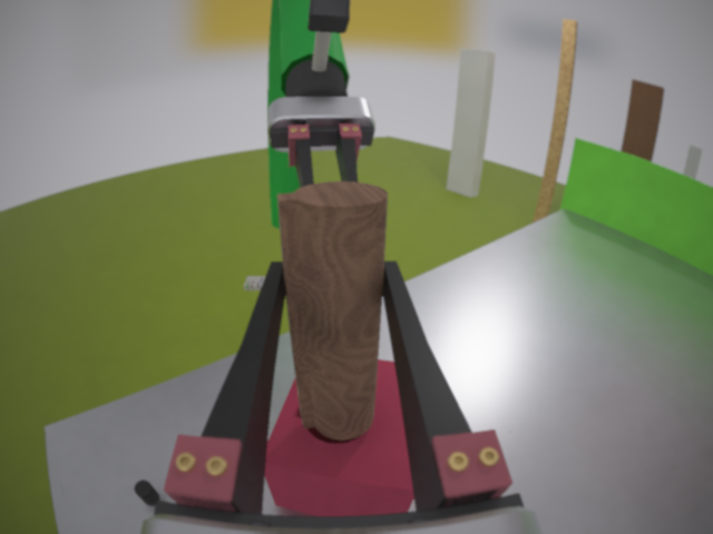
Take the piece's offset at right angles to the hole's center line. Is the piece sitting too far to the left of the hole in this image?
No

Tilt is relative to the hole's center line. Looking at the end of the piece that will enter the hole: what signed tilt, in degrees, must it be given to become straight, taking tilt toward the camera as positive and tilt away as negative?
-2°

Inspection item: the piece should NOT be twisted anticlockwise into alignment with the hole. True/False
True

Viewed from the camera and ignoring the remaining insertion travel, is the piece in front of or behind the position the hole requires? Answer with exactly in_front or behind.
in_front
